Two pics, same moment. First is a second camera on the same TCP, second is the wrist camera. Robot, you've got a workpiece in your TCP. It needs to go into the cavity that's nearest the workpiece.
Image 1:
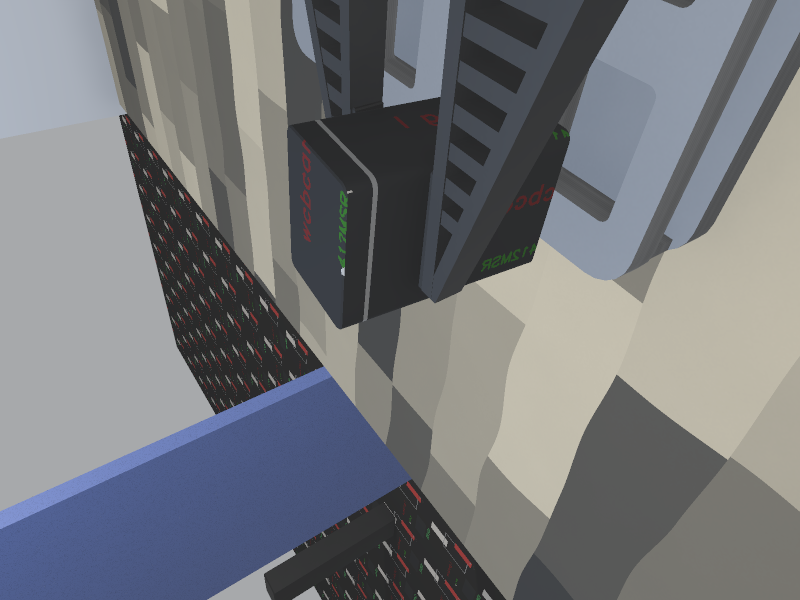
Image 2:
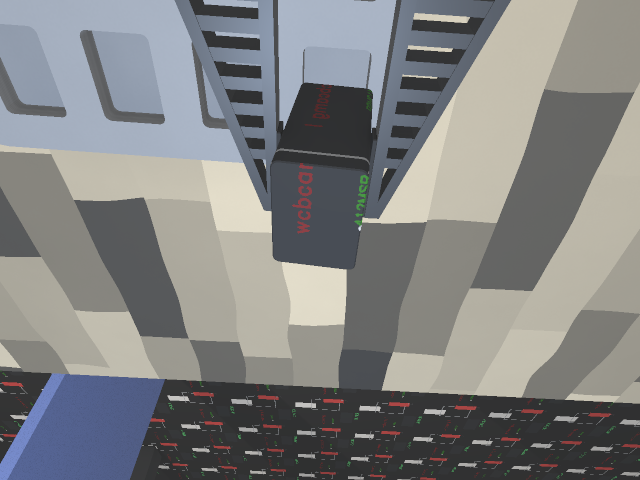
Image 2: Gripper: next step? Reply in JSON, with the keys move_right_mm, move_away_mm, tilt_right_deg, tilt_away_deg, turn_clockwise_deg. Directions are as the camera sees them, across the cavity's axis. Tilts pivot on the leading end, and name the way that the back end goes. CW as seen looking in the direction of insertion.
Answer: {"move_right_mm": -0.2, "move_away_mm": -3.0, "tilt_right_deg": 4, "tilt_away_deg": 0, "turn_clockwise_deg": 0}

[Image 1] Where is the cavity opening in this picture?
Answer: [589, 138]

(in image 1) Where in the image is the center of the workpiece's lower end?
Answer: [515, 176]

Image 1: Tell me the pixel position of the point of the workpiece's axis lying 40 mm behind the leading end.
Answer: [321, 229]

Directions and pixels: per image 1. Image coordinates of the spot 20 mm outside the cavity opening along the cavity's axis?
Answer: [516, 162]

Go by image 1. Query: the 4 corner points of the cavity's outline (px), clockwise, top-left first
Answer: [571, 45], [659, 90], [605, 225], [535, 176]

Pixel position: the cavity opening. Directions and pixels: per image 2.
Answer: [334, 95]

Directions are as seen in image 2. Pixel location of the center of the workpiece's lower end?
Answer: [333, 133]

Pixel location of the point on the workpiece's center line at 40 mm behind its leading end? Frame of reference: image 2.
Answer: [316, 217]

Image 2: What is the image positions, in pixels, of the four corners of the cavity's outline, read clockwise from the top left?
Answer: [303, 45], [372, 50], [361, 138], [301, 134]

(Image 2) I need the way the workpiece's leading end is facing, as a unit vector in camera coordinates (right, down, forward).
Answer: [0.11, -0.66, 0.74]

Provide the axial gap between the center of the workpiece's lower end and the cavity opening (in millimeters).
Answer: 19.5 mm

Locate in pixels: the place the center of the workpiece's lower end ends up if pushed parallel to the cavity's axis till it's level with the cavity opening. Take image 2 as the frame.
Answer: [334, 104]

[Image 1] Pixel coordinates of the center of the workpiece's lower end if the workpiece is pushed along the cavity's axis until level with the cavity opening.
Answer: [585, 152]

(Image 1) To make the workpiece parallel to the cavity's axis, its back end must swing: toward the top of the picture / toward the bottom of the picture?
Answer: down

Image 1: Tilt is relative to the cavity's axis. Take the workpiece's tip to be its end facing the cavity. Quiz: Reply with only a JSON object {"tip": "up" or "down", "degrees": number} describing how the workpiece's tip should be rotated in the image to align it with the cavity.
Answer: {"tip": "up", "degrees": 3}
